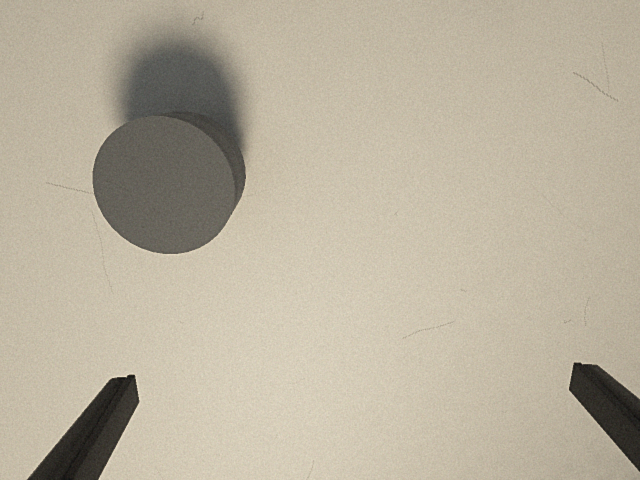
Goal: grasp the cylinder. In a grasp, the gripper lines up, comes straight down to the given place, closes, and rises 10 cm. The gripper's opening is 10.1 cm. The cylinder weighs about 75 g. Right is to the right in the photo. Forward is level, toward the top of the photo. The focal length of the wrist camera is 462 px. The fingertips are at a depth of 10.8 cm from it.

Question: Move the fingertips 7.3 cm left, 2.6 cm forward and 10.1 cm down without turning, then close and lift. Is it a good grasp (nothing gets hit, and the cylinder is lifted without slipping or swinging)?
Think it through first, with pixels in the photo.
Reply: Open fingertips: (35, 186) and (279, 182)
Their height above the table: 2.3 cm
Way in: clear.
The fingers overlap it by 1.2 cm from their tips.
Width at the pads: 5.5 cm
Once gripped, the pads press on it head-on.
Weight: about 75 g
Center of mass: (176, 179), 0.1 cm horizontally from the middle of where it's gripped
The pads can hold that.
Answer: Yes.
